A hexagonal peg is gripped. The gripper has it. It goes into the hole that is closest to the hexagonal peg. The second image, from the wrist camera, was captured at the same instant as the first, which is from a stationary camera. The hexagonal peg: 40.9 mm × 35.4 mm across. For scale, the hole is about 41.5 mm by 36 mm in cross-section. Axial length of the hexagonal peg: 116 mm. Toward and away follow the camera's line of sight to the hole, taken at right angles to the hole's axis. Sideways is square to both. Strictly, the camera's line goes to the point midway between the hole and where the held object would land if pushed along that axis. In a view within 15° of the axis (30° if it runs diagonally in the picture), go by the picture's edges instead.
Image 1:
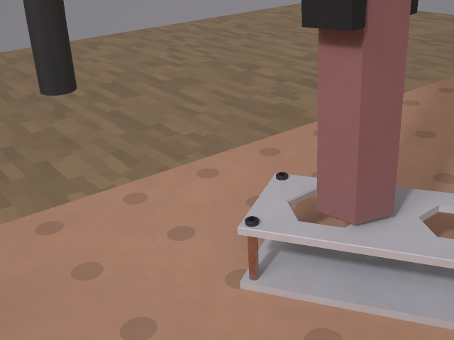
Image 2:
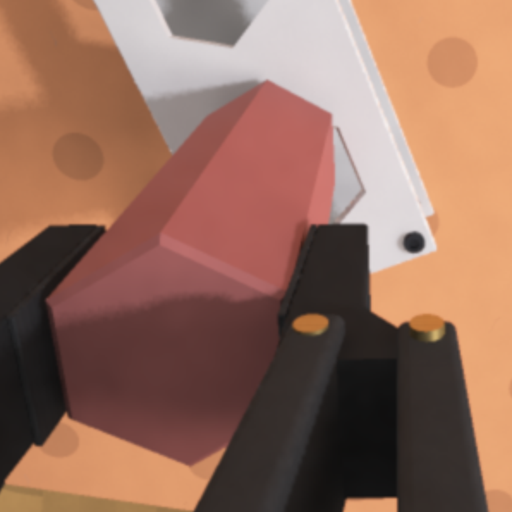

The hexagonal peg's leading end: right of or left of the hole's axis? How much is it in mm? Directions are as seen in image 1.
right, 12 mm

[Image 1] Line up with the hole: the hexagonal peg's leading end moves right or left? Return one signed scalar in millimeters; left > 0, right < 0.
12

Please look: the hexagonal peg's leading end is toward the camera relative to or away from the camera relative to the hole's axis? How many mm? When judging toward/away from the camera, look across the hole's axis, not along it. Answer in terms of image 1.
toward, 1 mm

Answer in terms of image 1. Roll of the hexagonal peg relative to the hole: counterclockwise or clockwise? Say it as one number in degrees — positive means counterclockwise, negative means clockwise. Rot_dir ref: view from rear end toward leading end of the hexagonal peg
-20

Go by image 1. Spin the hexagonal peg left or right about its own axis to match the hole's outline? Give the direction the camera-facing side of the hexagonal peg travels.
right

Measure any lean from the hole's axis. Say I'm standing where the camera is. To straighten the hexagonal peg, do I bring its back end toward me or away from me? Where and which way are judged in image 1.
Away

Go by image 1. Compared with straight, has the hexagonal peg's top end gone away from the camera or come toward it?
Toward
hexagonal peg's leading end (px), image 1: (354, 203)
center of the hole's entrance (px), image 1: (329, 205)
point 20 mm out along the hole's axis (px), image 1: (330, 168)
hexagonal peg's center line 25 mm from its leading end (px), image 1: (356, 157)
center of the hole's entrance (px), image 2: (293, 181)
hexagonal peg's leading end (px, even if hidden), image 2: (273, 148)
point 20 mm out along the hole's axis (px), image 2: (283, 205)
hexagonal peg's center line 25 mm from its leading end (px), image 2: (260, 174)
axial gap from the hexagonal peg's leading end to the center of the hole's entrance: 2 mm
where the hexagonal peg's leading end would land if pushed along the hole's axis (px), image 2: (274, 146)
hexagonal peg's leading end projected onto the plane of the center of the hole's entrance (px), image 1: (354, 207)

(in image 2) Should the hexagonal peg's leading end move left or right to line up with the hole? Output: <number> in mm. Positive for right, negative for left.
10

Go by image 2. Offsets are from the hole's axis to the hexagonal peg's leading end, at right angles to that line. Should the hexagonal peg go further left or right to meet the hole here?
right
